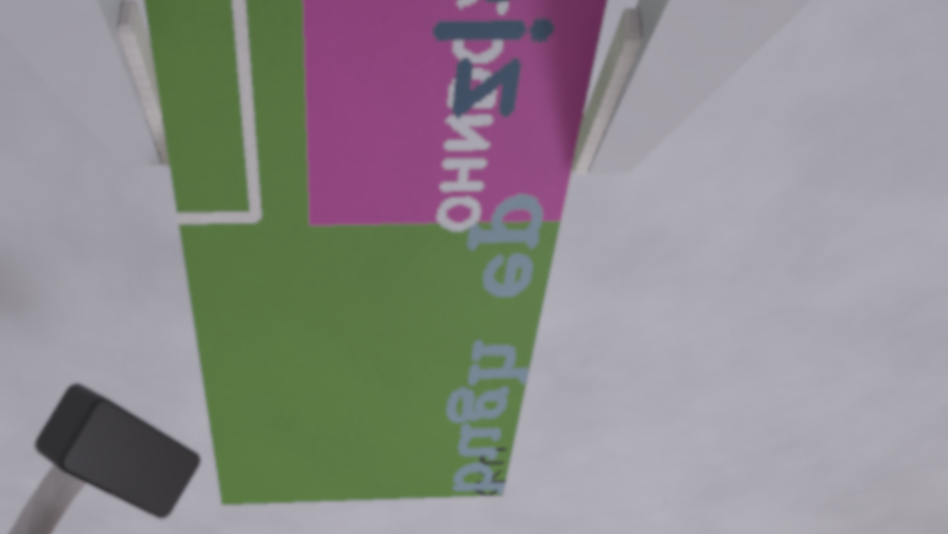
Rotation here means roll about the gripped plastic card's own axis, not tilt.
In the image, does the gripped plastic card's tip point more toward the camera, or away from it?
away
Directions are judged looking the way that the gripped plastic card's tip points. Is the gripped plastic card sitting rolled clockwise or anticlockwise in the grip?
anticlockwise
